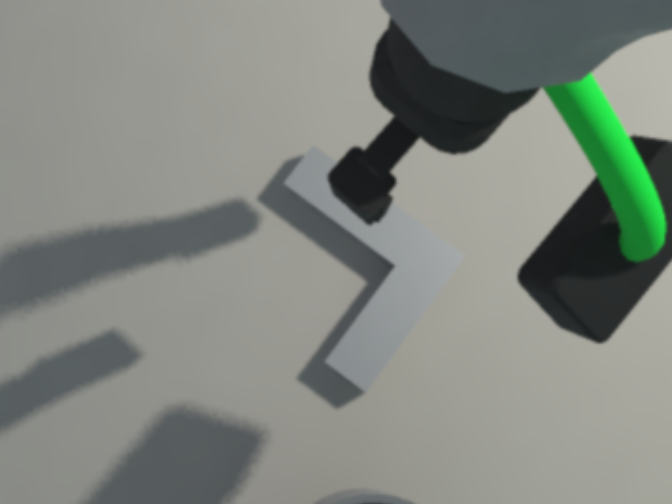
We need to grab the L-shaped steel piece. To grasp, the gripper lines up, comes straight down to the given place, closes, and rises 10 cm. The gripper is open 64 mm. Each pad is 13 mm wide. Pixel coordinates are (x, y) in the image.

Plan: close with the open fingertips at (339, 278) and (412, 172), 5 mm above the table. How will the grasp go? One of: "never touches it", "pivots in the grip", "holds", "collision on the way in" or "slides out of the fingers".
holds
